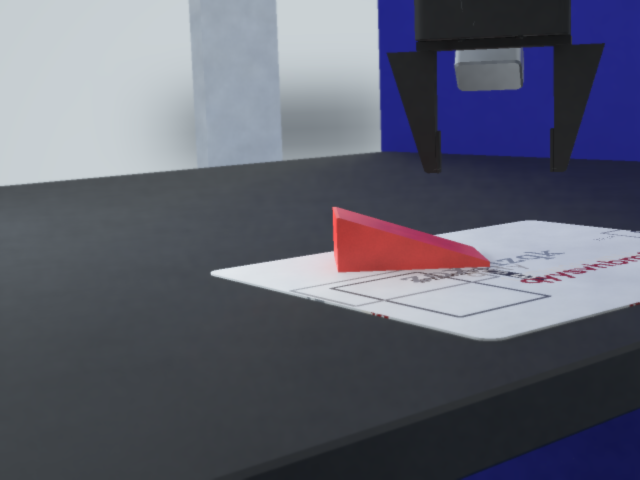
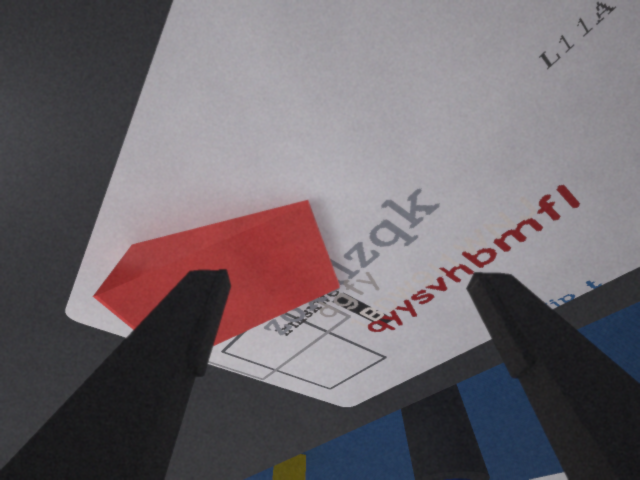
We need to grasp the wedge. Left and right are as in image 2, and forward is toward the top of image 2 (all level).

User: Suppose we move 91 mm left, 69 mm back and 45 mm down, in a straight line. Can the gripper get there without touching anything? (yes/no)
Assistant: no

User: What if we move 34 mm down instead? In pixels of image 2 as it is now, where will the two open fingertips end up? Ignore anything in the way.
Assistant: (250, 210) and (433, 212)

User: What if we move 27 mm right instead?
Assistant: (325, 276) and (563, 279)

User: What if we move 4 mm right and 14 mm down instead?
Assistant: (254, 244) and (465, 247)

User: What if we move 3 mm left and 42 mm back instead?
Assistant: (243, 354) and (424, 355)
